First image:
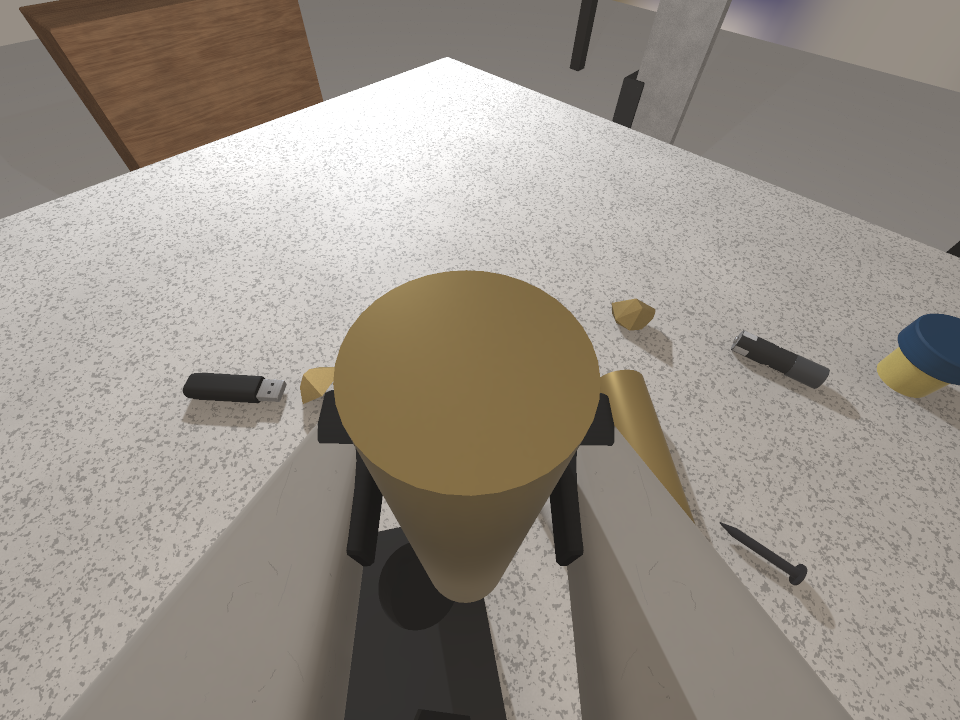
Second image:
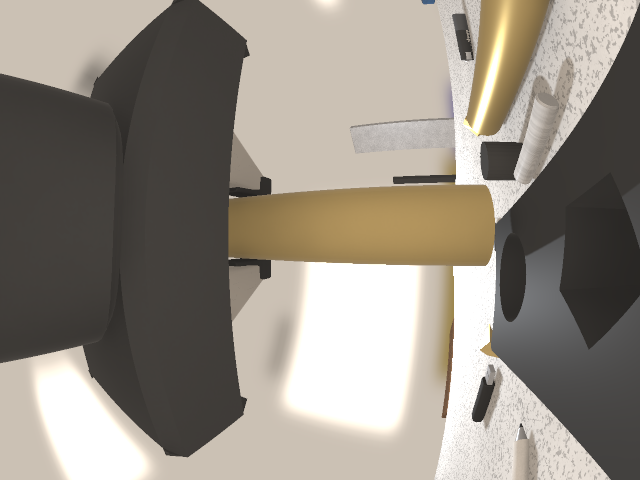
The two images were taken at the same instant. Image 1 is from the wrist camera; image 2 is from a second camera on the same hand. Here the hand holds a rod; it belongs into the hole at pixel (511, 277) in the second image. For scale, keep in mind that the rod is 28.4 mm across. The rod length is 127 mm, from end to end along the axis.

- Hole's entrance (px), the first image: [418, 582]
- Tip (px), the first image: [465, 557]
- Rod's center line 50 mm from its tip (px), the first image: [466, 526]
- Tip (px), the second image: [484, 225]
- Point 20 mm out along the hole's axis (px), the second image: [455, 277]
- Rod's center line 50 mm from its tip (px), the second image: [350, 226]
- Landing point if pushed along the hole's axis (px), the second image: [506, 225]
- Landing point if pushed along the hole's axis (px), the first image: [465, 562]
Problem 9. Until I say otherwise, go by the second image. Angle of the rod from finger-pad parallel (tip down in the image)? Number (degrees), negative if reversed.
0
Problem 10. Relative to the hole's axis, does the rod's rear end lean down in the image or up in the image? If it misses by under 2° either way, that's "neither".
neither
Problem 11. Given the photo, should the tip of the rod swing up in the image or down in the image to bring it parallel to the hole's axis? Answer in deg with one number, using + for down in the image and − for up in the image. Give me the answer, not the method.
0
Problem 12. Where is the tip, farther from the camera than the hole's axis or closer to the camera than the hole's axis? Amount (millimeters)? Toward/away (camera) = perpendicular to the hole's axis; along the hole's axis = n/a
Farther, 6 mm
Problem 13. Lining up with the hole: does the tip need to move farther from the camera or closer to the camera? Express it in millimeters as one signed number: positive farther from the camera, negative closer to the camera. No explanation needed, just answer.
-6
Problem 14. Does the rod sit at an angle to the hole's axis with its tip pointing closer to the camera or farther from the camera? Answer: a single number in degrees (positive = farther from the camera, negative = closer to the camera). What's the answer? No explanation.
2
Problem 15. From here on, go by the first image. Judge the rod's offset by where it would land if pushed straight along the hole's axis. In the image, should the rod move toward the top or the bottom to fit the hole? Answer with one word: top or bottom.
bottom
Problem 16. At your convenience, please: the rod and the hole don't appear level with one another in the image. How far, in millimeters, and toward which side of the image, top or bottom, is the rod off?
Toward the top, 7 mm
